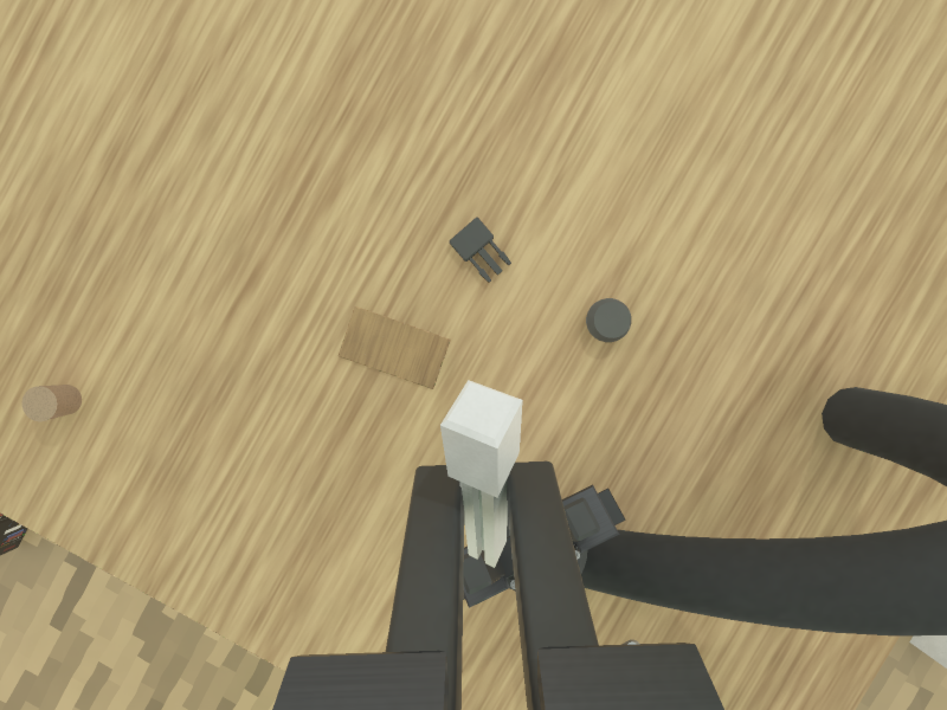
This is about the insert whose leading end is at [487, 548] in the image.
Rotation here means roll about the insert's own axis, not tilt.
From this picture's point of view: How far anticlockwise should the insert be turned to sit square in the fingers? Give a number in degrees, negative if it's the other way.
28

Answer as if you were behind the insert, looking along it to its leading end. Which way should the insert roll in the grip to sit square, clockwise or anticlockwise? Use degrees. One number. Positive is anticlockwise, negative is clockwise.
28

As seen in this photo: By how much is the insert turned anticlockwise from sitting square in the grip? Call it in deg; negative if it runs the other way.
-28
